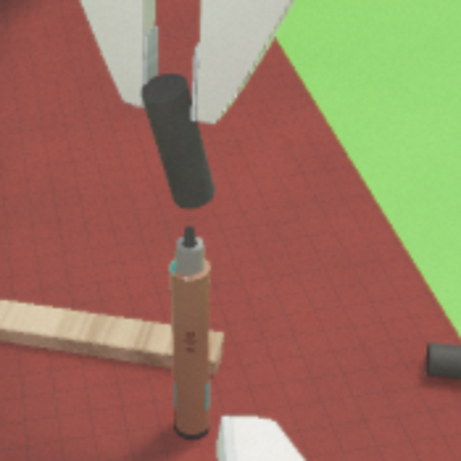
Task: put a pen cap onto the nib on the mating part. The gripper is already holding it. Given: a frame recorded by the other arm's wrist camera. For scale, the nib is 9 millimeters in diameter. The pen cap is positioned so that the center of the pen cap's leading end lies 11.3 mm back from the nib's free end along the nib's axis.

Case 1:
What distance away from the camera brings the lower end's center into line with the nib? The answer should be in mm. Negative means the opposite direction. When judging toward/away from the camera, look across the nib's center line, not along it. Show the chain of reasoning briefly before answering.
Lower end at (194, 195), nib at (189, 228)
Gap along the axis ≈ 11.3 mm
Pushed straight on, it lands at (194, 226)
Its miss has a component of 1.7 px further from the camera
Scale that way ≈ 2.05 px/mm
Offset = 1.7 / 2.05 = 0.8 mm
Final answer: -0.8
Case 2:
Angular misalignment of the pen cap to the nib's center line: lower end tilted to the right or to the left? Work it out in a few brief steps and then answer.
Lower end at (194, 195)
30 mm back along its center line: (170, 112)
If it were straight, that would be at (193, 102)
The difference has a component of 22.8 px to the left
At about 3.77 px/mm, that's 22.8 / 3.77 = 6.0 mm
Its upper end leans asin(6.0 / 30) = 12° that way, so its lower end points to the right
Final answer: Right
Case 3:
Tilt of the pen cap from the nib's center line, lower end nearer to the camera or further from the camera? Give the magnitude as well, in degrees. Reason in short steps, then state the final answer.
If it were straight, the pen cap would be seen about 55° from end-on
It's seen about 49° from end-on
Its upper end leans 55 - 49 = 6° nearer to the camera, so its lower end points further from the camera
Final answer: 6° further
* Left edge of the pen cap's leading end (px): (173, 198)
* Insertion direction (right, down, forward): [0.06, 0.76, 0.65]
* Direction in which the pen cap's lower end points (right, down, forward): [0.26, 0.67, 0.70]
